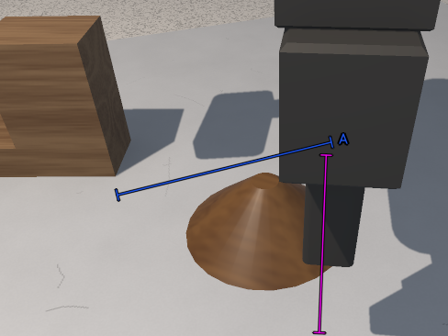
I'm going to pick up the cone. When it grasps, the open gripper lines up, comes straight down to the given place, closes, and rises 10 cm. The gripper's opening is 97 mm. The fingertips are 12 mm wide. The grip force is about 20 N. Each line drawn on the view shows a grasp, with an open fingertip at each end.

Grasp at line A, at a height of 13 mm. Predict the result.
The fingers miss it, and close on air.
